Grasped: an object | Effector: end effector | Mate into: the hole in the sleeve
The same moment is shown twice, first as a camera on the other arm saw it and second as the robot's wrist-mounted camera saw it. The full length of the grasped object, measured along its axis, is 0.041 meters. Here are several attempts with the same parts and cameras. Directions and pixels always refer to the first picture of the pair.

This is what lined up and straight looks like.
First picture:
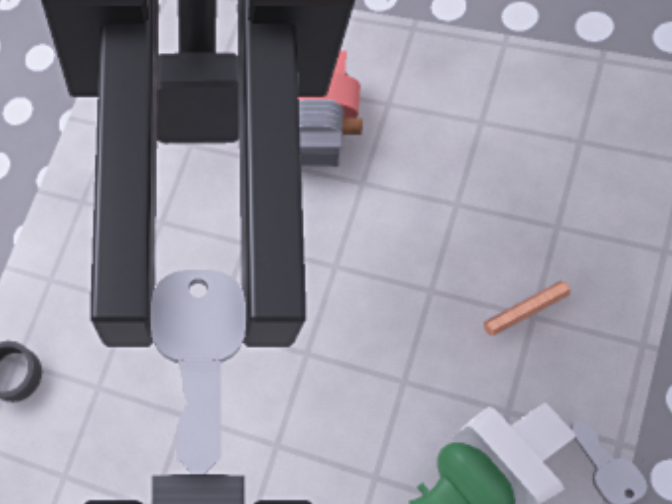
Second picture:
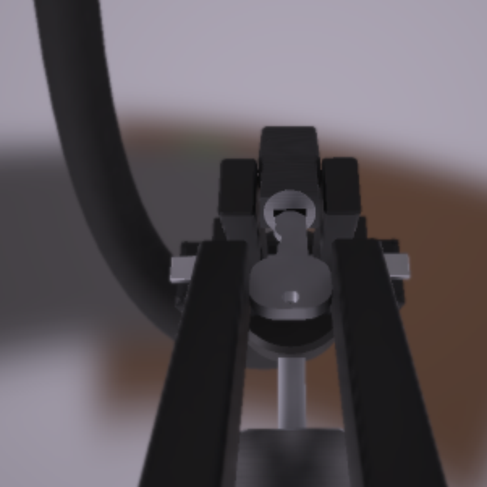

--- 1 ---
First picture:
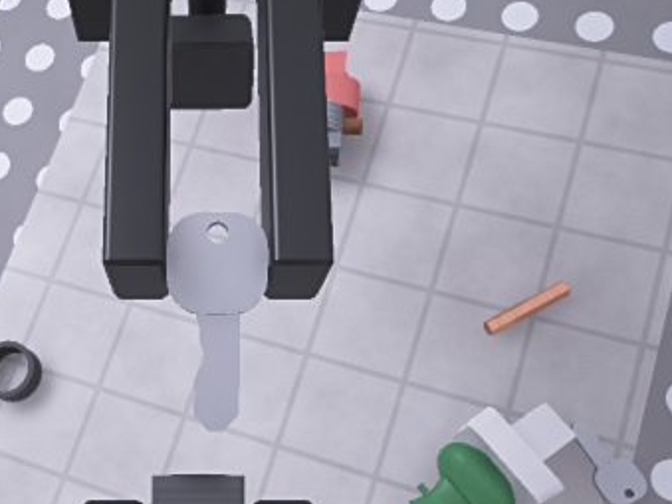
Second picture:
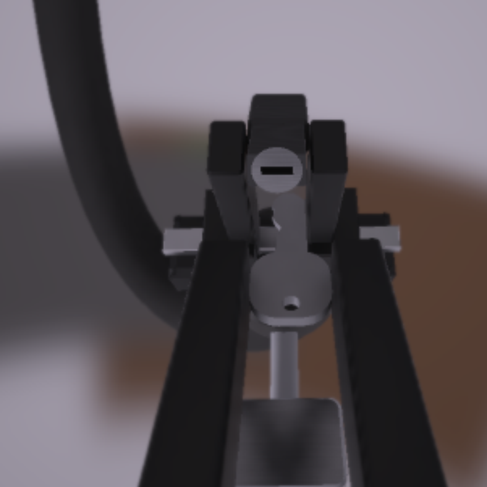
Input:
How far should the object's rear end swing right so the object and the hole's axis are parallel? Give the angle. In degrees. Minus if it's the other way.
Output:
-1
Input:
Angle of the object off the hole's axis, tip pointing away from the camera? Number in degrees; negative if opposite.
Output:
13
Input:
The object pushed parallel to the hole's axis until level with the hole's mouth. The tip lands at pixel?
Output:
[215, 475]

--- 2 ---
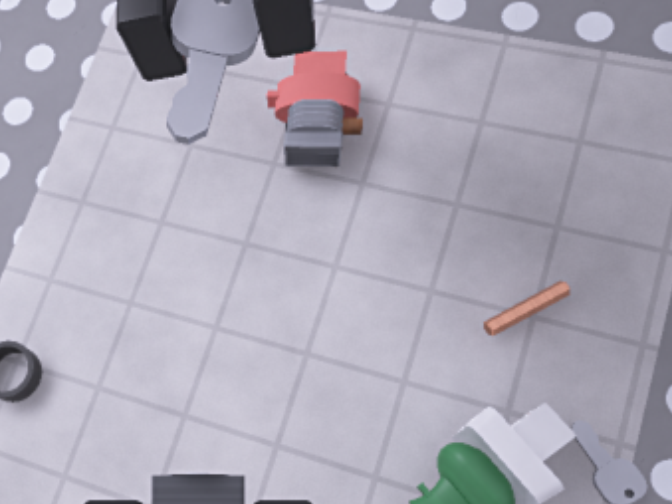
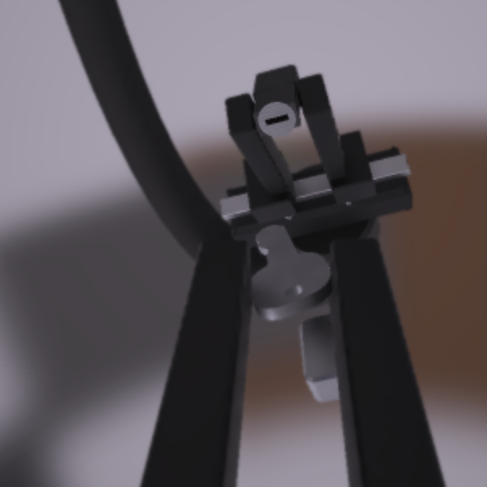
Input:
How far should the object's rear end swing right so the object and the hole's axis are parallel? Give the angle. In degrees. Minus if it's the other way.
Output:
-14
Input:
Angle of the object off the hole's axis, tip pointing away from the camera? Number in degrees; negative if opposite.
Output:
-6
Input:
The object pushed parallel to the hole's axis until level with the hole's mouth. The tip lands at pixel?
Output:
[180, 474]

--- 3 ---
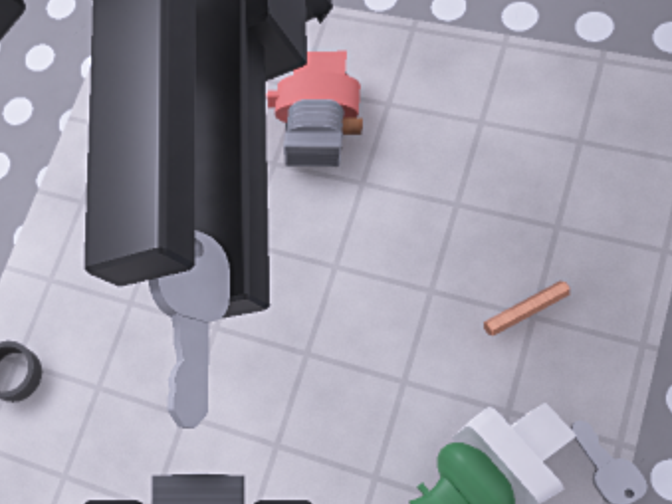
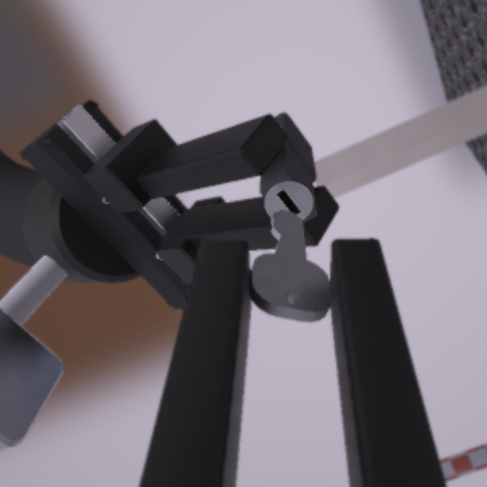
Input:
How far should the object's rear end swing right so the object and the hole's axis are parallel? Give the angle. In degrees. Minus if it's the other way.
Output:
-1
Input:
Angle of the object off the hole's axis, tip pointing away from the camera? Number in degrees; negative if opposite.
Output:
0
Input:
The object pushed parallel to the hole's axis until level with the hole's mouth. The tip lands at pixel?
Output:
[186, 477]

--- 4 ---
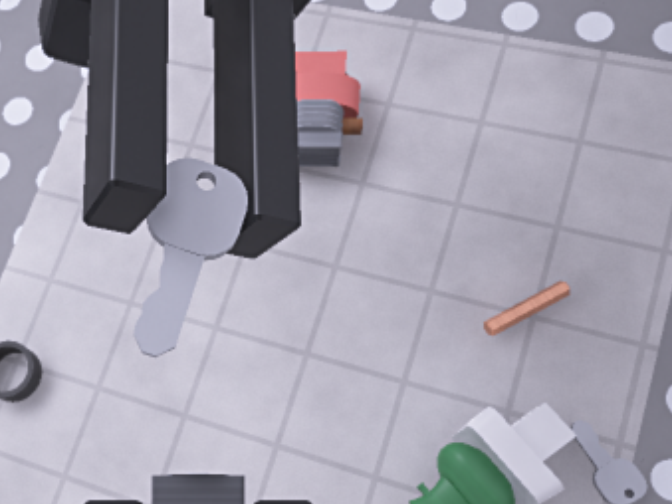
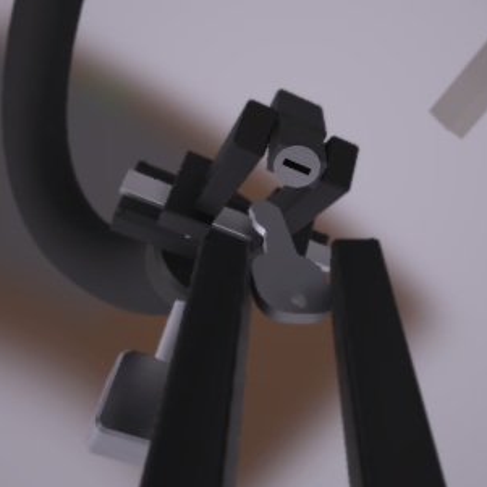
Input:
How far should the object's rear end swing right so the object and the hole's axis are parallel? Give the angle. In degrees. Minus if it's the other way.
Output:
-17
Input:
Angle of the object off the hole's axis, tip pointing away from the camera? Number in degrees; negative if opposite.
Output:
3
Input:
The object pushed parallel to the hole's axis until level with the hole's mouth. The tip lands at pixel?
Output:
[146, 475]

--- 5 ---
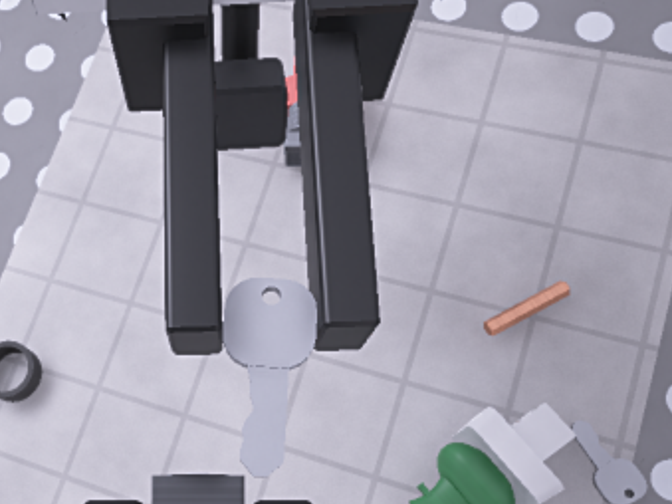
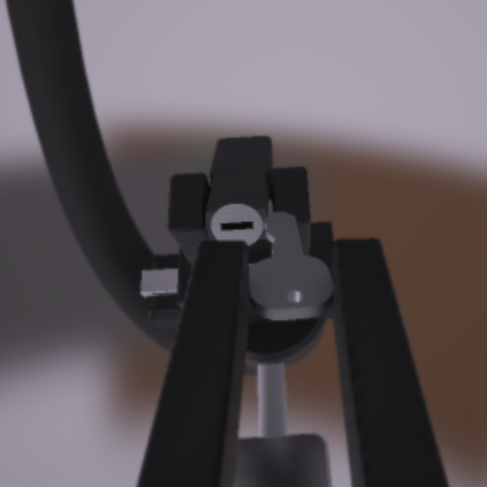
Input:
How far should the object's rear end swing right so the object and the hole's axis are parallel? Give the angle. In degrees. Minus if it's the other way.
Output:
-5
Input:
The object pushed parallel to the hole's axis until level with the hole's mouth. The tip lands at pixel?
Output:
[259, 478]
